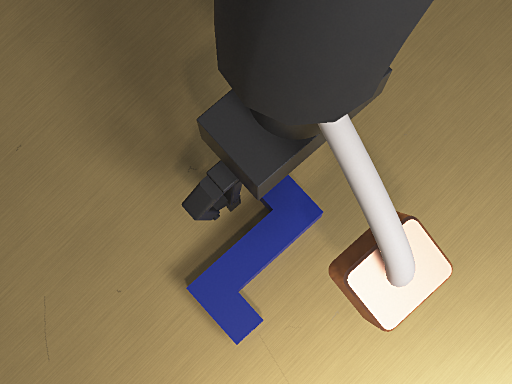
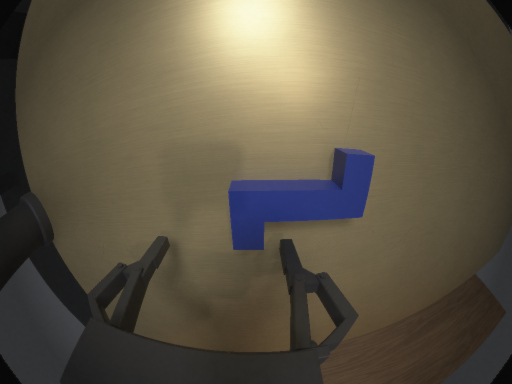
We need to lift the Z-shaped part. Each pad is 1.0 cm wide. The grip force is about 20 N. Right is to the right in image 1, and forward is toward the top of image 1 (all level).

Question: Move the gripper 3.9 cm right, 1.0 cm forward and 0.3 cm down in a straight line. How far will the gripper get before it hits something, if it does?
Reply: About 1.5 cm
